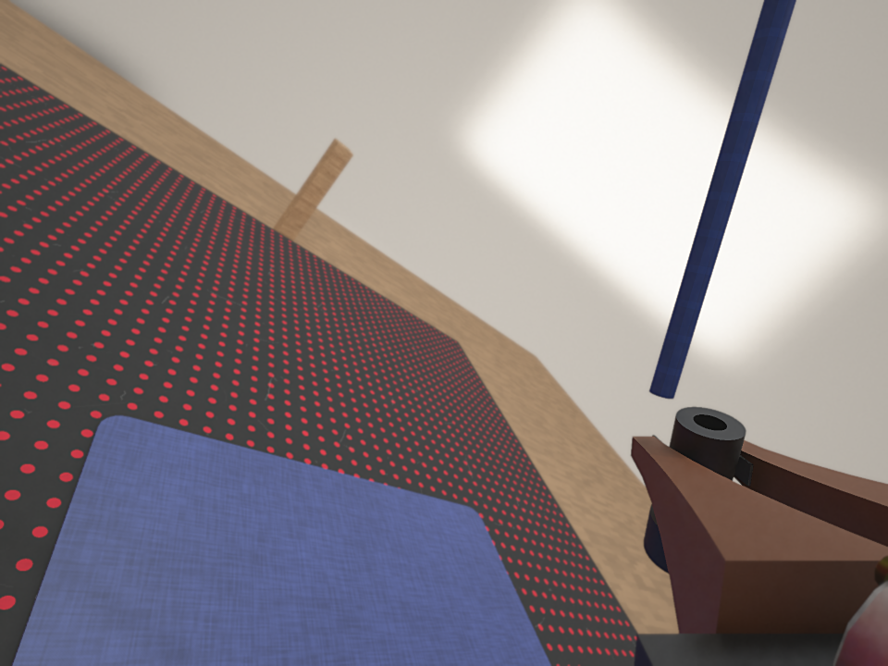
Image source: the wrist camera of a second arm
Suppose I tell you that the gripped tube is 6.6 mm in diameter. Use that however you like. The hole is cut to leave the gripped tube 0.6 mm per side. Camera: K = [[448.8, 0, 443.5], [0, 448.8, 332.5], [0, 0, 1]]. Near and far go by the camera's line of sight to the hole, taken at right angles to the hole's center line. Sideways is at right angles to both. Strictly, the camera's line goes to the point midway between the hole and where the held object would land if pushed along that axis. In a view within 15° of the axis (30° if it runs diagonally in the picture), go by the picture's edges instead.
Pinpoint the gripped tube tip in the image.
[661, 394]
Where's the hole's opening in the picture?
[709, 422]
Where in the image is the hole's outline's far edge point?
[710, 415]
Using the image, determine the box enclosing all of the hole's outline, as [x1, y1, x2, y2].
[693, 414, 727, 430]
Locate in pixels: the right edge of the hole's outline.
[727, 426]
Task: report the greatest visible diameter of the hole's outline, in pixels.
35 px
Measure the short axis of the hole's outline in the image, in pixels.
14 px
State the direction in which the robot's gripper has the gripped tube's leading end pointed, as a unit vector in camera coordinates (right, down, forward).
[-0.18, 0.96, 0.21]
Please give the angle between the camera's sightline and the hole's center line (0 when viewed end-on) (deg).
63°
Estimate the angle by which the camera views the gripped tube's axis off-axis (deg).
77°
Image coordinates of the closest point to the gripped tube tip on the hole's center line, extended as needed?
[711, 417]
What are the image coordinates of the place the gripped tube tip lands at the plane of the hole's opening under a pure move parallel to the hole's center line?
[660, 399]
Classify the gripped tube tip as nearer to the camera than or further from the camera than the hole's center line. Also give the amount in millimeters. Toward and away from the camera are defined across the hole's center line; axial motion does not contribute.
further, 6 mm
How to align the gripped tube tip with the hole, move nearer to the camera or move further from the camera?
nearer
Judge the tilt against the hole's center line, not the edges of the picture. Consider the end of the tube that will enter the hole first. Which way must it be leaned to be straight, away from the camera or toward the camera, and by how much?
Away from the camera, 12°
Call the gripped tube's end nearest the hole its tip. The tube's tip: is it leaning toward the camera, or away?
toward
